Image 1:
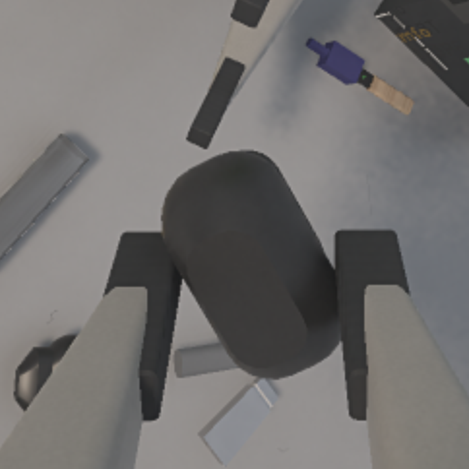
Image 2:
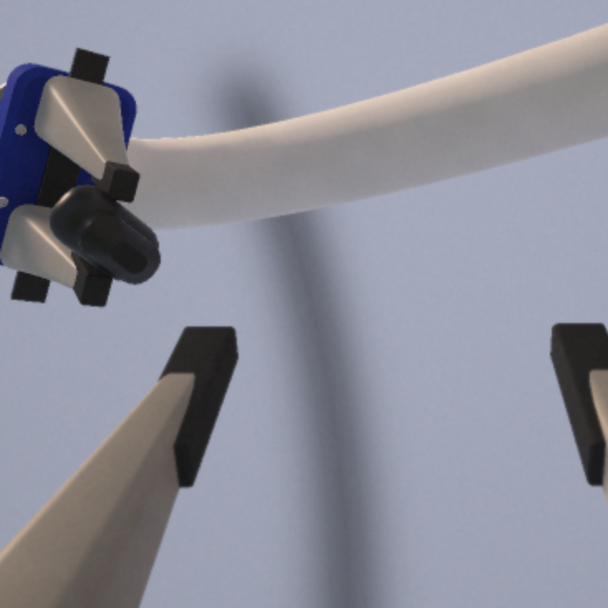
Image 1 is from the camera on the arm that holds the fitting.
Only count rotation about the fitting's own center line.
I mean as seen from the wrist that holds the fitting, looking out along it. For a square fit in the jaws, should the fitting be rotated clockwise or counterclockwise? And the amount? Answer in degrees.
clockwise, 28°
